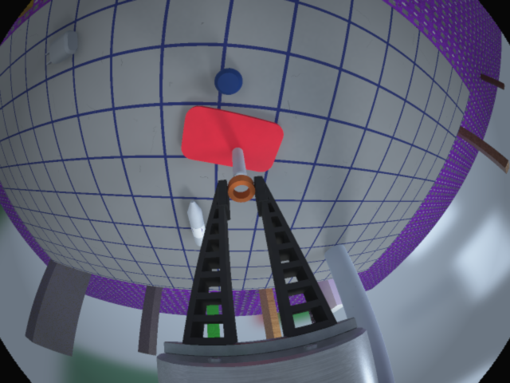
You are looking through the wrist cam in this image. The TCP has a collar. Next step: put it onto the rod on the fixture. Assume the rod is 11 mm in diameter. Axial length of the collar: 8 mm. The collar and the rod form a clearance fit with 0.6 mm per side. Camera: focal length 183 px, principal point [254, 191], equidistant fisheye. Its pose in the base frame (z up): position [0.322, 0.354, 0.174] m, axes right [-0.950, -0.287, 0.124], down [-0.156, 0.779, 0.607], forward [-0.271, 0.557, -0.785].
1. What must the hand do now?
It's lined up and straight, so slide it straight on.
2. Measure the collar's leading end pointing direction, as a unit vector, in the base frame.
[0.00, 0.00, -1.00]
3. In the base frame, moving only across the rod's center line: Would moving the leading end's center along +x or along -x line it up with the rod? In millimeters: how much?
0 mm
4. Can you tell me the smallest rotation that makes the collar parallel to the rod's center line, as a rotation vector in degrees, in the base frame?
[0, 0, 0]
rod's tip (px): [240, 178]
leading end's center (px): [240, 185]
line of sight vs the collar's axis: 36 degrees
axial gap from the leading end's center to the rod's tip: 10 mm
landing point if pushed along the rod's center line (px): [240, 178]
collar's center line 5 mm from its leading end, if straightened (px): [241, 189]
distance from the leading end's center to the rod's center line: 0 mm
